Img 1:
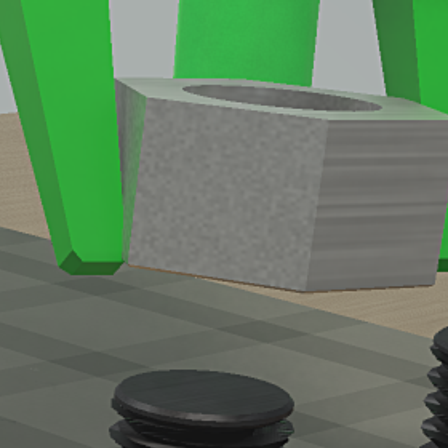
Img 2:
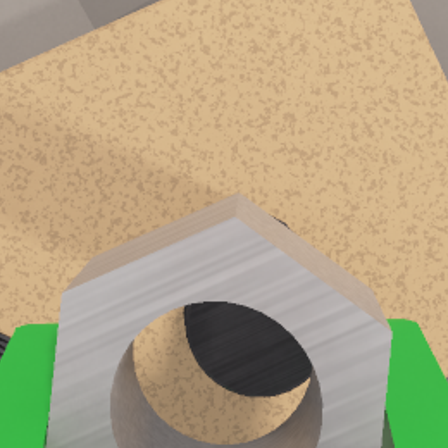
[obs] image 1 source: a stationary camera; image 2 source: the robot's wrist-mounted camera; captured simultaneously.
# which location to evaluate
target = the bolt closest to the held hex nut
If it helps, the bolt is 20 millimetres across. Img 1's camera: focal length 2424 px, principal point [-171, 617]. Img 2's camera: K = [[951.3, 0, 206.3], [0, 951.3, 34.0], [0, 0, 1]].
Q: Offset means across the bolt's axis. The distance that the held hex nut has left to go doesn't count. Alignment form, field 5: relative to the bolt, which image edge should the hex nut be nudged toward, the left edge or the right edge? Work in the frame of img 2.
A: Right edge
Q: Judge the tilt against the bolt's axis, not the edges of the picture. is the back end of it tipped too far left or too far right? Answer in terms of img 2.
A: left
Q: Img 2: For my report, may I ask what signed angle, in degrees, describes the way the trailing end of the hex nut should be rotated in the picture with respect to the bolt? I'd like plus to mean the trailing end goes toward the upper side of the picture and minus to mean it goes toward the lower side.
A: +2°
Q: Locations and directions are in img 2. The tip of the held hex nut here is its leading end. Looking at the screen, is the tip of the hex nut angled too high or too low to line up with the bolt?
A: Too high
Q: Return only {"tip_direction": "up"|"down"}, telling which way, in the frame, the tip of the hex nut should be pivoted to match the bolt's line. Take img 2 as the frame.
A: {"tip_direction": "down"}
